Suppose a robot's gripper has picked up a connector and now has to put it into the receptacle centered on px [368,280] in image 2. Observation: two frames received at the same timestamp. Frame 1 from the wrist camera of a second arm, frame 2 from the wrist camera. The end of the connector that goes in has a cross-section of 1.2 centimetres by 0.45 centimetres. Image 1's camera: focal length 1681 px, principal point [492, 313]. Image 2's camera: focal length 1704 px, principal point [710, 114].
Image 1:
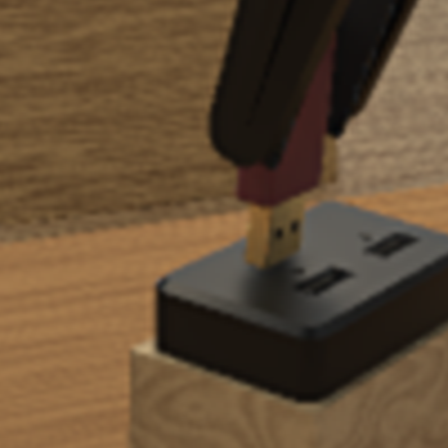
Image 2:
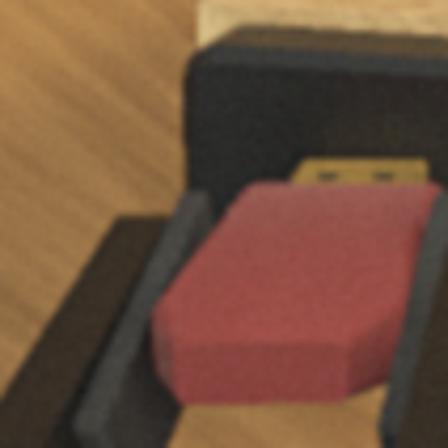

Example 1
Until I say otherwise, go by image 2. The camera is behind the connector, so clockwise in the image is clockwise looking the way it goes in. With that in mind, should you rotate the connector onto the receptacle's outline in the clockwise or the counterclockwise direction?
Rotate it in the clockwise direction.

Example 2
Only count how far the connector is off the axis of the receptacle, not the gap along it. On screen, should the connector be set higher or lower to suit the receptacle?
lower

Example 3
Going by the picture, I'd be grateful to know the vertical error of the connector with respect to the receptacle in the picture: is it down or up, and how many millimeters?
Up, 10.8 mm

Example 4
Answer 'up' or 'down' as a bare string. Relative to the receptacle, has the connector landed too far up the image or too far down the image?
up

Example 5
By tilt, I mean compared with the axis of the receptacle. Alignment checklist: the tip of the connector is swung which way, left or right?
left
